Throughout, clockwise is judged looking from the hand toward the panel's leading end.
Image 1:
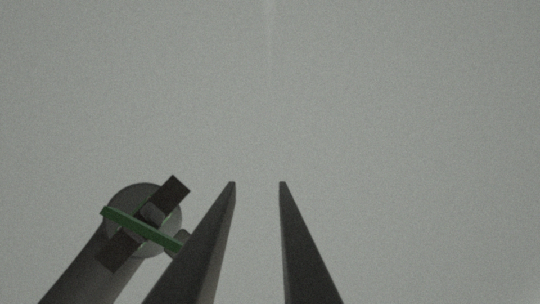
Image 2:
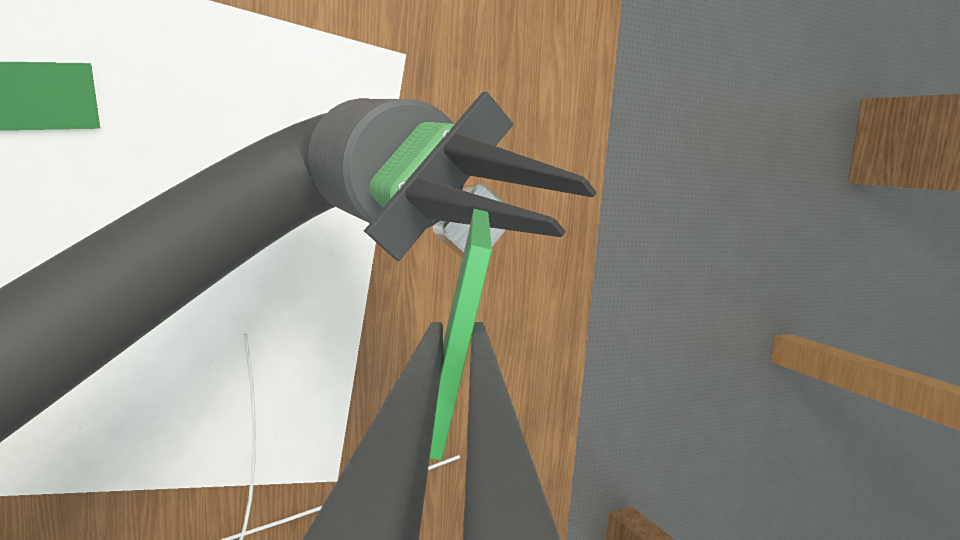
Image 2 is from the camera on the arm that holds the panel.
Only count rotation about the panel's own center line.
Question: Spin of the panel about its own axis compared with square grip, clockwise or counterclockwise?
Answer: clockwise
